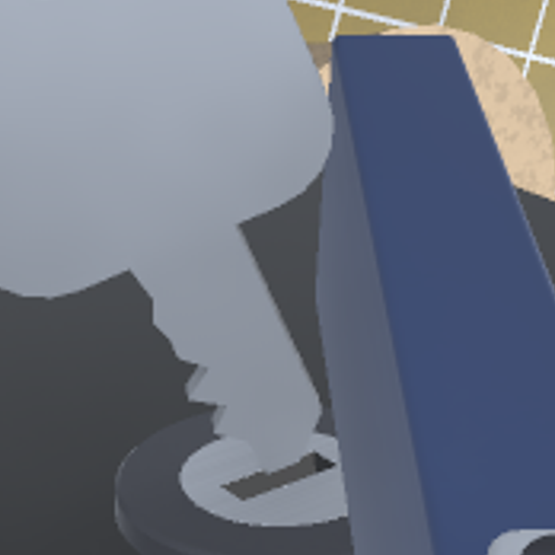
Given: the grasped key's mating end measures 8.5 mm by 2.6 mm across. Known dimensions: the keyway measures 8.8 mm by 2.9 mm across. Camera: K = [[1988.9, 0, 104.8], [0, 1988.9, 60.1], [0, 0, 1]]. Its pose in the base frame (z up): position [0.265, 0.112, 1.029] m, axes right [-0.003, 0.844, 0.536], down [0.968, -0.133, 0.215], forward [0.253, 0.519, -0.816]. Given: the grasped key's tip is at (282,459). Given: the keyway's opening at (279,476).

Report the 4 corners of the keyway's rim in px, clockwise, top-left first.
(219,486), (314,451), (339,466), (242,501)

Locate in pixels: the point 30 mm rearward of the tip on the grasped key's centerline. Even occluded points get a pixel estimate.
(113,105)

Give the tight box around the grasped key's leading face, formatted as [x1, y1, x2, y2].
[265, 444, 299, 474]

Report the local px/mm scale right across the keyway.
13.7

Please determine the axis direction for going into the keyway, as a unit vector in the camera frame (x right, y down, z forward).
[0.04, 0.96, 0.28]

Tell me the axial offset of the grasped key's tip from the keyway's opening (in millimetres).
0.6 mm

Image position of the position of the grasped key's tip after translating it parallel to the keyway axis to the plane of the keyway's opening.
(282,467)

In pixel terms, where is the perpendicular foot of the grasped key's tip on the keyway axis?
(279,468)

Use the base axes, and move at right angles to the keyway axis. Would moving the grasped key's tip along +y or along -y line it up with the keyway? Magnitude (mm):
-y, 1.0 mm

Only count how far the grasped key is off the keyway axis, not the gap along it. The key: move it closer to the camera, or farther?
Closer

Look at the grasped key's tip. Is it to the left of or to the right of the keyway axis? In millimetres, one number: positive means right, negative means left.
0.2

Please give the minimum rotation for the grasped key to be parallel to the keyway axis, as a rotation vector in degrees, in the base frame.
[-1, 12, -18]

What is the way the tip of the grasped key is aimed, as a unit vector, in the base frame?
[0.91, 0.36, 0.21]

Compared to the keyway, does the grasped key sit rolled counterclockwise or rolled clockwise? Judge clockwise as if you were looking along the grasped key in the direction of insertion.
Clockwise

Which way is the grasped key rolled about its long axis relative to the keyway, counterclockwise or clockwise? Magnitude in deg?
Clockwise, 33°

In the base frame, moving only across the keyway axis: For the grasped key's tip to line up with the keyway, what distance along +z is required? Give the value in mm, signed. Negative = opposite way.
0.9

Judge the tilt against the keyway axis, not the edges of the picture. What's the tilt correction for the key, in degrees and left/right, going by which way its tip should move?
22° left

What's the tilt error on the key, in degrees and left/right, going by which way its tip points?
22° right
